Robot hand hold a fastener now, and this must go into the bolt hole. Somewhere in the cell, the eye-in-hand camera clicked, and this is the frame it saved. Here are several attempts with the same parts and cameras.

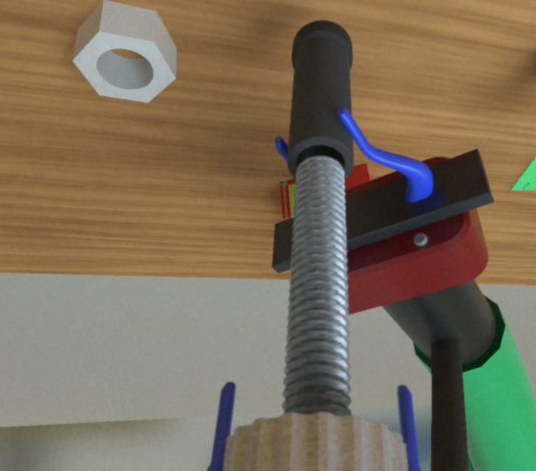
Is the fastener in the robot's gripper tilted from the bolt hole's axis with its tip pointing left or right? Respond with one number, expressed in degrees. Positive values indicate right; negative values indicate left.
0
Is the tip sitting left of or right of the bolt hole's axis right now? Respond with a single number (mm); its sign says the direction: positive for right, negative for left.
0.0
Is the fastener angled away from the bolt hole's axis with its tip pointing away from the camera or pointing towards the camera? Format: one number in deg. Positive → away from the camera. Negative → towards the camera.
0
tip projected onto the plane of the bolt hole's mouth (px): (320, 164)
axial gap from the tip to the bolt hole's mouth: 4.3 mm

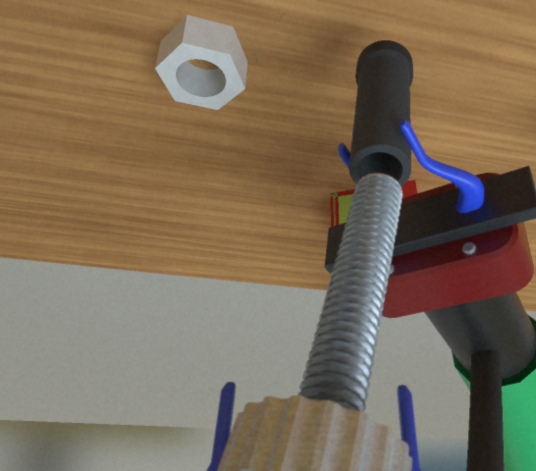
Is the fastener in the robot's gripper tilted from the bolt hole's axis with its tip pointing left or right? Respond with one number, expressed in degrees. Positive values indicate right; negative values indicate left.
+6
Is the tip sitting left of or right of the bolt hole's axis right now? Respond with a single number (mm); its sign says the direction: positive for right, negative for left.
+0.1
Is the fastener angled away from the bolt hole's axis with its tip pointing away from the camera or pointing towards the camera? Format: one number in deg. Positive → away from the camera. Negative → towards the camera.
+3
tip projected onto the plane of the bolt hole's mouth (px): (380, 161)
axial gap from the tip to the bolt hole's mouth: 15.4 mm

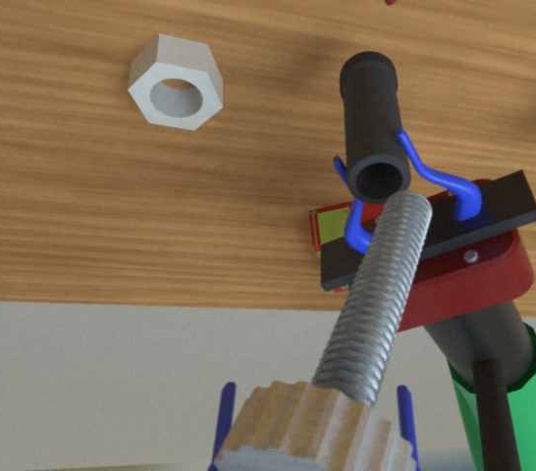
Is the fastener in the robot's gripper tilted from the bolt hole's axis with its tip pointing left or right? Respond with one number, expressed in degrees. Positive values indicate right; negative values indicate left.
+17
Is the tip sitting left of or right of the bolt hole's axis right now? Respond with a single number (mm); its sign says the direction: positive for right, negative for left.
+8.7
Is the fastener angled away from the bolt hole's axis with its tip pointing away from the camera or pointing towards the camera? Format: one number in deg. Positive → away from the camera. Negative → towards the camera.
+9
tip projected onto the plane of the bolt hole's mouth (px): (405, 188)
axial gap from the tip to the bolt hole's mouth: 10.6 mm

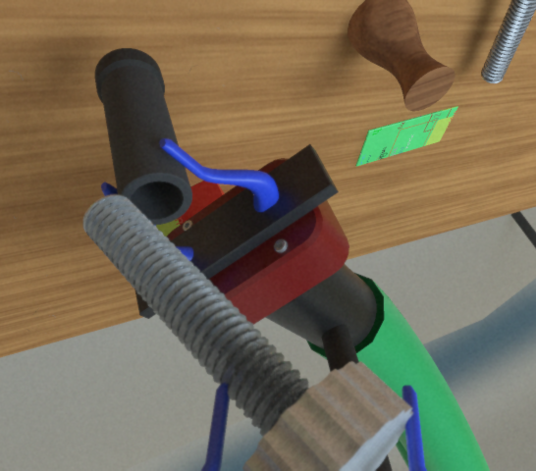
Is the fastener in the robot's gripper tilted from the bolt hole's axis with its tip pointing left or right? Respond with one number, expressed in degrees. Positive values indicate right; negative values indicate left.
-23
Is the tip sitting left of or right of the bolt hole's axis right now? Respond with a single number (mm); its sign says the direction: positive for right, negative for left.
-15.0
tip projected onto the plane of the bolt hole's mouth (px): (105, 206)
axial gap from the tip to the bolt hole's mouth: 3.8 mm

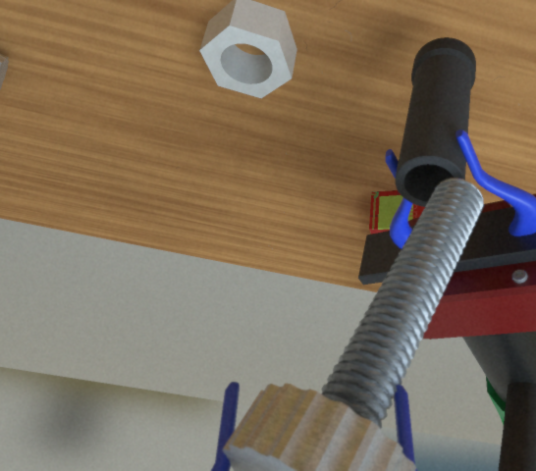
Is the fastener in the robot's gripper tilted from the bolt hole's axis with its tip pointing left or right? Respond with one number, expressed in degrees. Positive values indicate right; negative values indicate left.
+15
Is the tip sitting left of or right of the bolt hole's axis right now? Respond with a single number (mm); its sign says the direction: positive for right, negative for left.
+9.8
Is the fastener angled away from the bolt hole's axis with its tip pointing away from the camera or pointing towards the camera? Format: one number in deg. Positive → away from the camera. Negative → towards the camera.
+3
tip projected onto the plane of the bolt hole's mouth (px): (460, 189)
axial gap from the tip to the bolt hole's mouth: 3.4 mm

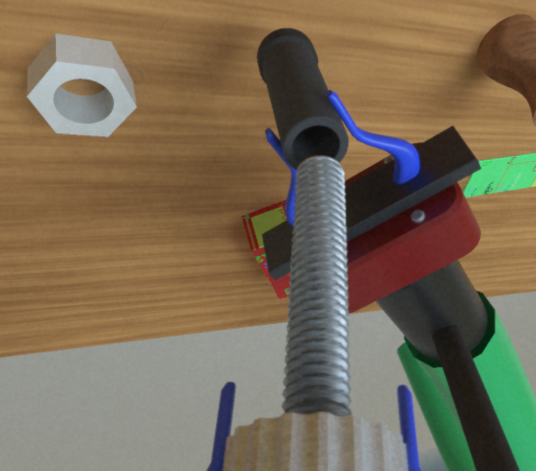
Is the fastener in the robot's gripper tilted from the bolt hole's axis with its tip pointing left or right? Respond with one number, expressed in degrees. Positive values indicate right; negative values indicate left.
+13
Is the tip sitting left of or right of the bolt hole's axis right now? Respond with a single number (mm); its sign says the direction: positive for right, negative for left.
-1.4
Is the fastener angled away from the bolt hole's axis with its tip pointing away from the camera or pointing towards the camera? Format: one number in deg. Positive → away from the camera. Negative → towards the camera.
-4
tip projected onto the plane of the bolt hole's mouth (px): (315, 158)
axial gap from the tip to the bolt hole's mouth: 8.3 mm

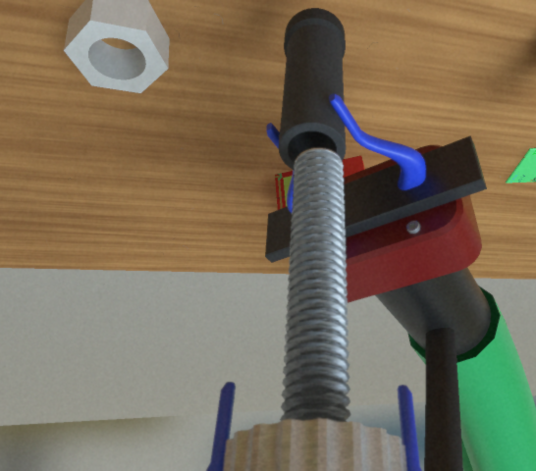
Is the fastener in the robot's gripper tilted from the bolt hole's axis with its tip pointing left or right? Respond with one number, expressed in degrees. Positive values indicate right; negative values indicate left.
0
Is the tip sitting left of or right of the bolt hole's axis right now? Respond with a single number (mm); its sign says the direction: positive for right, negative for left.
+2.2
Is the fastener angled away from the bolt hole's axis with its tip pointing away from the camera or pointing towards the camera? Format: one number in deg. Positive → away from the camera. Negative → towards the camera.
-3
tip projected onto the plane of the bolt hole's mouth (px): (318, 150)
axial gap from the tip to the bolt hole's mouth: 7.2 mm

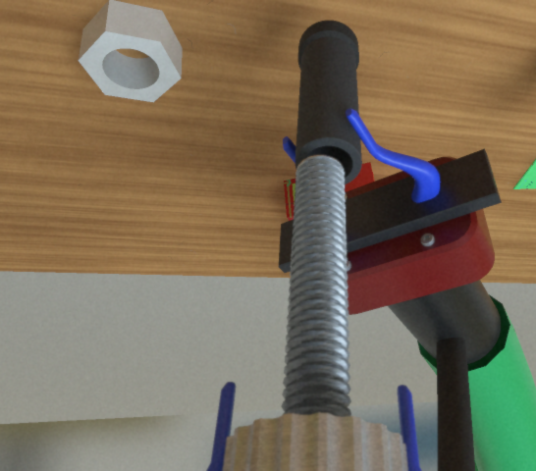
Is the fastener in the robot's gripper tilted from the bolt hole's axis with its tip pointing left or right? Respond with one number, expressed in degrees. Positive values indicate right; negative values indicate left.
0
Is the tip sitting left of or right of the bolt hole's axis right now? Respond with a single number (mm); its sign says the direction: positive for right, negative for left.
-2.7
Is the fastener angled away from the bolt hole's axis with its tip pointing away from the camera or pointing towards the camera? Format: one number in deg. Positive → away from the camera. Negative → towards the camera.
0
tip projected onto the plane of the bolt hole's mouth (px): (320, 163)
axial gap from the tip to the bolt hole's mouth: 4.3 mm
